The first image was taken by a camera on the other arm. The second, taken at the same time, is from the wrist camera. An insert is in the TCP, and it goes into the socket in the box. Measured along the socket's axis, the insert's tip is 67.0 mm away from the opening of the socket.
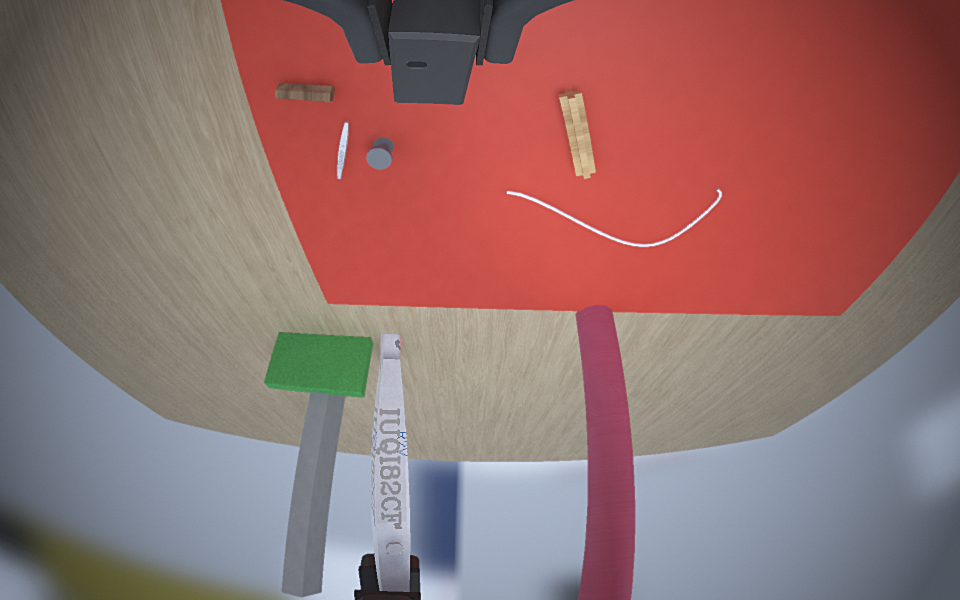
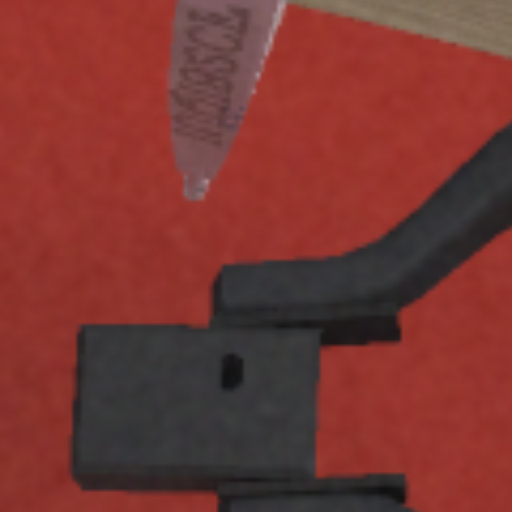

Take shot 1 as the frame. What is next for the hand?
Tilt the insert's back end 3 degrees right and 7 degrees away from the camera, pivoting on its leading end. Twist it 15 degrees counterclockwise, as seen from its back end. Move the insert 3 mm right and 1 mm towards the camera. Then slide it straight in.
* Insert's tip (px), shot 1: (391, 334)
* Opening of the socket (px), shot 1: (416, 65)
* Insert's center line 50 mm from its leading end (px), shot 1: (391, 545)
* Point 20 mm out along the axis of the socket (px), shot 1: (411, 132)
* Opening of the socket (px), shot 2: (230, 371)
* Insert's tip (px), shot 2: (196, 181)
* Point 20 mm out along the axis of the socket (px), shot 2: (223, 334)
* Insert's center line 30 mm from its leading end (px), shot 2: (225, 44)
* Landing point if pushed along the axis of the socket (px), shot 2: (225, 348)
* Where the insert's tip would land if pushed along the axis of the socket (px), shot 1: (403, 66)
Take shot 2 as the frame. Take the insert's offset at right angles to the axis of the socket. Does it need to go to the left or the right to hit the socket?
right
